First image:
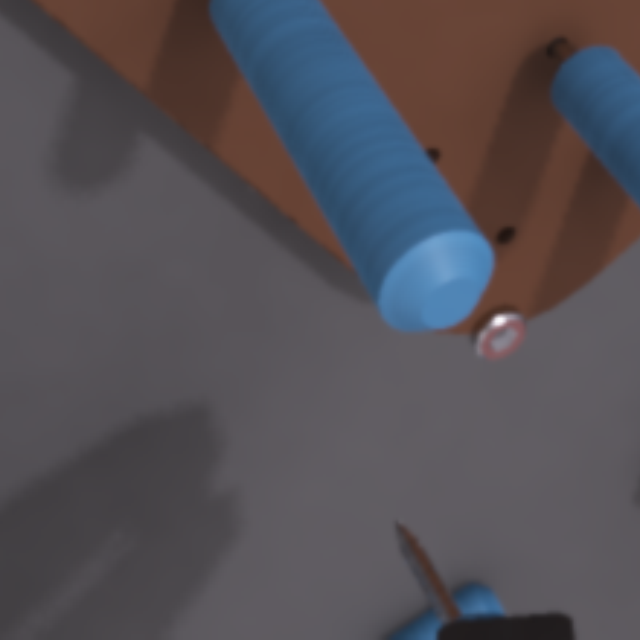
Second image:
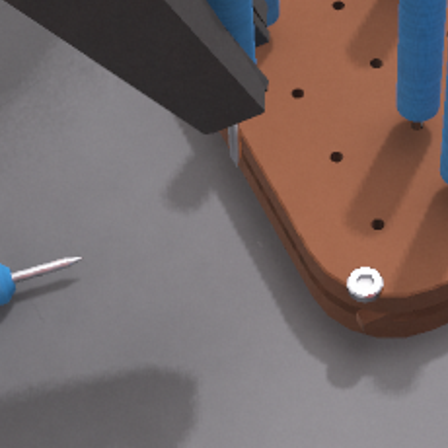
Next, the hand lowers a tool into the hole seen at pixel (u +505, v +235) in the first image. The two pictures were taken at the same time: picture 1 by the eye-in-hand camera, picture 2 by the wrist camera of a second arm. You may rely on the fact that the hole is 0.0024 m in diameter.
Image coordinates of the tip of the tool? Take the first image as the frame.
(396, 522)
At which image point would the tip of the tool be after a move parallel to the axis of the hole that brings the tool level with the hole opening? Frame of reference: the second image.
(247, 241)
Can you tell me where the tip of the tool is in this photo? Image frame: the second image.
(236, 166)
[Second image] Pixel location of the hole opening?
(377, 224)
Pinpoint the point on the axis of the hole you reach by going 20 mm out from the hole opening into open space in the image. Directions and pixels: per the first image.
(604, 373)
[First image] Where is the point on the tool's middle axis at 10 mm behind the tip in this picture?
(446, 609)
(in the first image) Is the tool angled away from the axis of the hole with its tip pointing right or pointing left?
Left
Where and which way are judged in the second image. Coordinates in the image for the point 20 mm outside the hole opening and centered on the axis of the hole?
(378, 154)
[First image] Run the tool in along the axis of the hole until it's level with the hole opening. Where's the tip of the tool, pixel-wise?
(308, 349)
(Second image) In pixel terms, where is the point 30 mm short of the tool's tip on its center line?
(225, 22)
